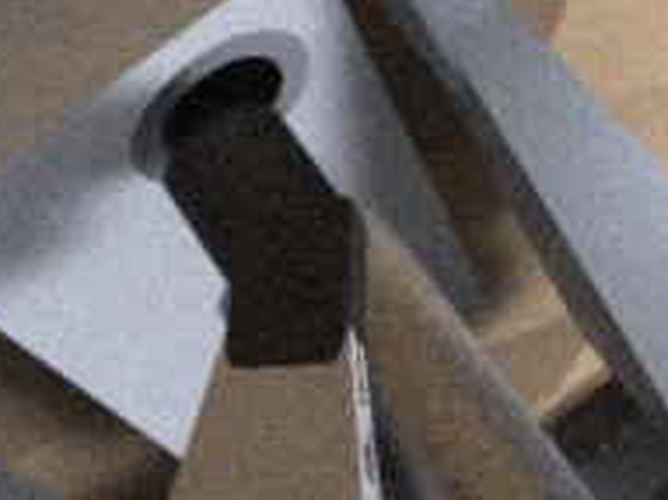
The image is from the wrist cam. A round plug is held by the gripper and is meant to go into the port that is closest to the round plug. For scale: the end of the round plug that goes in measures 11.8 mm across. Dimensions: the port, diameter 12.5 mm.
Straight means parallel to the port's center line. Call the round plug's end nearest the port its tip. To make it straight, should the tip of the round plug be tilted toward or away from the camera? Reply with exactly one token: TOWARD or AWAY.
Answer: AWAY
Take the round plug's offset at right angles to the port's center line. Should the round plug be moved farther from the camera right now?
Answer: Yes
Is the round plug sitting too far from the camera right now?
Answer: No
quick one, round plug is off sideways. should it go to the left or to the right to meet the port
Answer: to the right
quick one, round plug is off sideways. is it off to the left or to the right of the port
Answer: to the left
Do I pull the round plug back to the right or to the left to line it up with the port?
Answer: right
